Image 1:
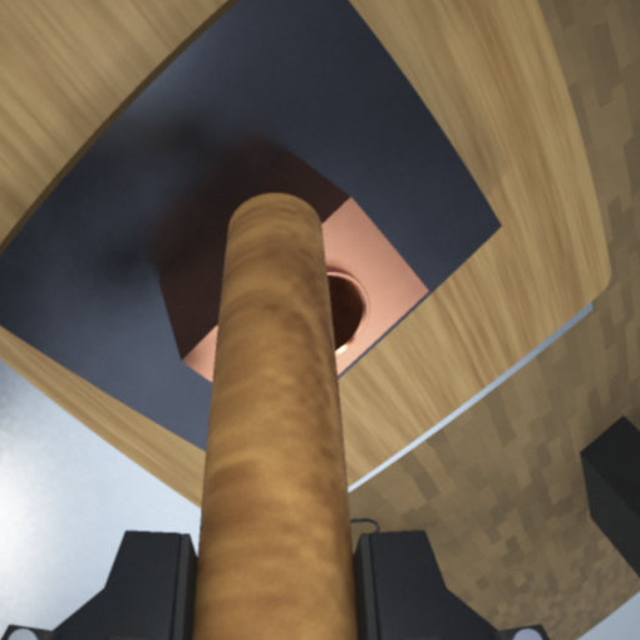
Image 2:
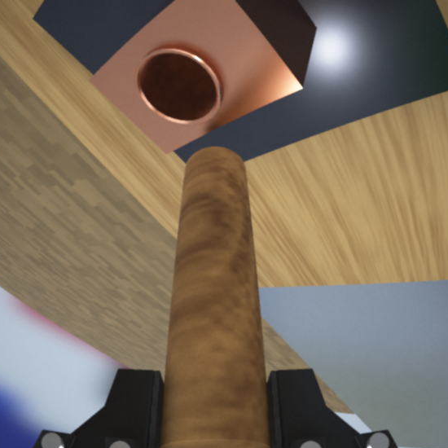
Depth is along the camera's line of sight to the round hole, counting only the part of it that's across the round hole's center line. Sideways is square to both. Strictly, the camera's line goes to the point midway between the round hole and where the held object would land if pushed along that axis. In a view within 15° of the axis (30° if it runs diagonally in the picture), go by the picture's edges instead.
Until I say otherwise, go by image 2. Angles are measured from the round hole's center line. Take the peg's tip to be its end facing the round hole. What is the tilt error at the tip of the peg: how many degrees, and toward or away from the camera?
18° away from the camera

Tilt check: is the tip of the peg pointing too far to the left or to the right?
left

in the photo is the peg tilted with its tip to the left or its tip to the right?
left

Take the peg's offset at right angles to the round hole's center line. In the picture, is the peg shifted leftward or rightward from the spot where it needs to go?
It's shifted rightward.

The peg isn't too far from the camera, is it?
Yes, it is.
